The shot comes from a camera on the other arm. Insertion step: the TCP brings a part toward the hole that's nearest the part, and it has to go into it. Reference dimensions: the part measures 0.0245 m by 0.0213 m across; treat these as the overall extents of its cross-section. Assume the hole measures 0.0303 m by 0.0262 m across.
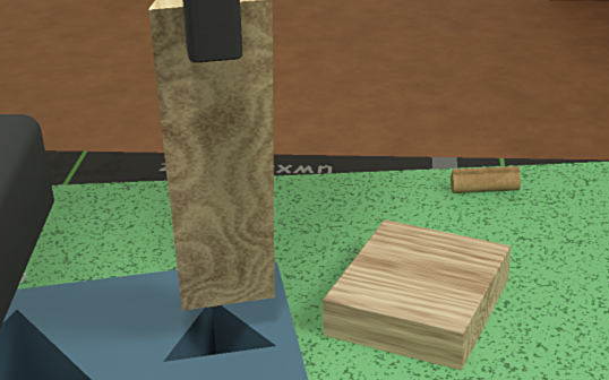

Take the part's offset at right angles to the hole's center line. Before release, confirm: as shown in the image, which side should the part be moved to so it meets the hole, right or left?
Left

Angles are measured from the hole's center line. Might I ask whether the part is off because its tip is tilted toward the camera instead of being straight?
No

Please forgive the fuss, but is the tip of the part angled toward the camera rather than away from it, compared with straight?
No

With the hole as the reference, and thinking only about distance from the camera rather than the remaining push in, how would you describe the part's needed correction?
Closer to the camera

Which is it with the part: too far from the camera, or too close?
Too far from the camera, 2.0 mm.
